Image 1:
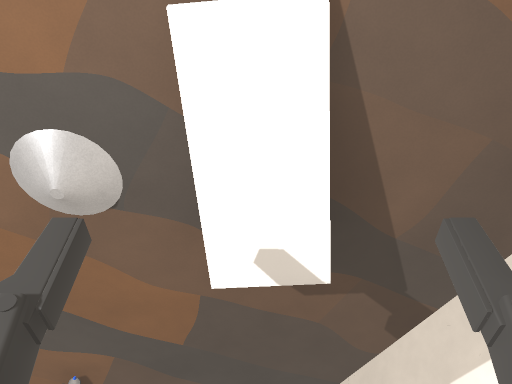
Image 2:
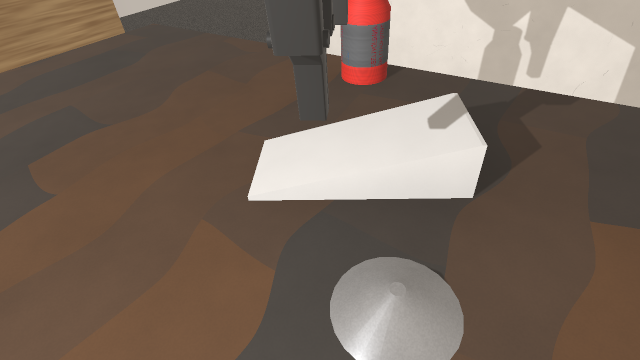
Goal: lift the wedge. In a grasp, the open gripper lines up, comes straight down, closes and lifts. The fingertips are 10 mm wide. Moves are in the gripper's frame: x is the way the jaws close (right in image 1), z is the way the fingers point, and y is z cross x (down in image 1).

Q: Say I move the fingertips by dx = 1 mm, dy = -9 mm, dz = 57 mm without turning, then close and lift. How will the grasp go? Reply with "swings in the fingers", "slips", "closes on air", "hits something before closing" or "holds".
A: holds

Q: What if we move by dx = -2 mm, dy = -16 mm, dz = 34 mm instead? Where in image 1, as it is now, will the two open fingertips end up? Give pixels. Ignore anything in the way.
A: (102, 124) and (413, 123)

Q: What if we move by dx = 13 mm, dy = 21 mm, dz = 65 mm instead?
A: (175, 158) and (408, 157)
